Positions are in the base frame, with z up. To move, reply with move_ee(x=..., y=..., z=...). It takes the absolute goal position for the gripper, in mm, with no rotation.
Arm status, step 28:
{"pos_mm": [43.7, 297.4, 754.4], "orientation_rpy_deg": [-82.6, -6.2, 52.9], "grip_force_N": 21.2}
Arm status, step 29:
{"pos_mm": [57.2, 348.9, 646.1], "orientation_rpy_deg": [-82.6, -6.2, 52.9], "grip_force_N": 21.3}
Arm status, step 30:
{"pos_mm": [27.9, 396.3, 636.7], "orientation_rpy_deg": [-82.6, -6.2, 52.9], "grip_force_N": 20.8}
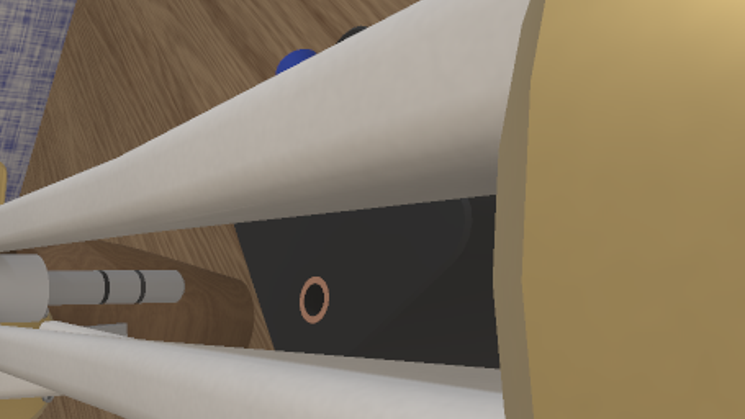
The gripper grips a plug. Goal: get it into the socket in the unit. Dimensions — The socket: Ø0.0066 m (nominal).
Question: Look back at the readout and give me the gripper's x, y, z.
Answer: [27.9, 396.3, 636.7]
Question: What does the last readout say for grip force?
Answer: 20.8 N
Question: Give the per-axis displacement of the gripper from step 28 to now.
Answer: [-15.8, 98.9, -117.7]
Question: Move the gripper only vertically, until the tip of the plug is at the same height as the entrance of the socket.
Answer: move_ee(x=27.9, y=396.3, z=607.9)
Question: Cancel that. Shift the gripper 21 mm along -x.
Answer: move_ee(x=6.9, y=396.3, z=636.7)
